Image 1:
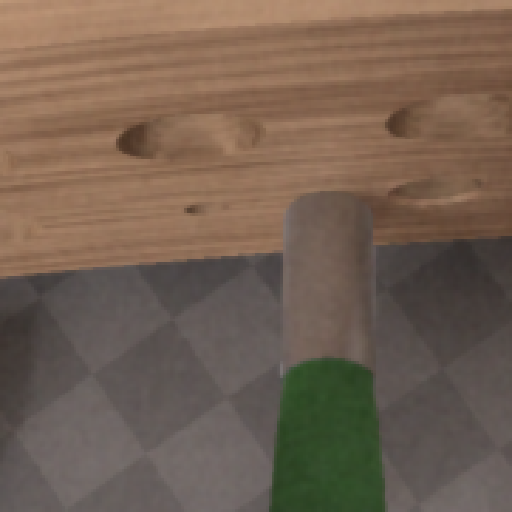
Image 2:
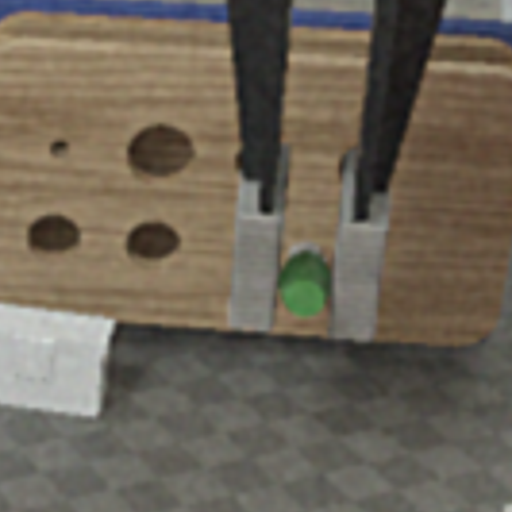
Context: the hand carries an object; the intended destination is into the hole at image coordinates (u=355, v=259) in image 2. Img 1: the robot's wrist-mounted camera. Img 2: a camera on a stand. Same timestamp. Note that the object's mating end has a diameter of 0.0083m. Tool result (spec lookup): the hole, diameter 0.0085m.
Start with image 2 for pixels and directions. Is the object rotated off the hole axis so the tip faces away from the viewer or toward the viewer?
away

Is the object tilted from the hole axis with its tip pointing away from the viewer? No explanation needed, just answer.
yes

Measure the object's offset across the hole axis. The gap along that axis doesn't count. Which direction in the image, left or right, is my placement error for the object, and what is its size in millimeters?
Left, 10.1 mm
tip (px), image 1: (328, 216)
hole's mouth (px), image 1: (437, 191)
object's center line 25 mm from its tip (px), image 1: (327, 459)
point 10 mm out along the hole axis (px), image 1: (448, 297)
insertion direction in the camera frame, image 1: [-0.07, -1.00, 0.03]
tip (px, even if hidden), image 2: (306, 260)
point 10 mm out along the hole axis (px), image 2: (358, 281)
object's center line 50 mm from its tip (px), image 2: (305, 287)
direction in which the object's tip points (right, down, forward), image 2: [0.21, -0.11, 0.97]
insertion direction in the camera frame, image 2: [0.14, -0.46, 0.88]
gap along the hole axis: 1.6 mm
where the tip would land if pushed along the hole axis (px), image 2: (306, 256)
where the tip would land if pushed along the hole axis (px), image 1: (326, 199)

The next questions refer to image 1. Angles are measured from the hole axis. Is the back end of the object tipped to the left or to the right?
left

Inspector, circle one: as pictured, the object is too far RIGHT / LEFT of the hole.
Left
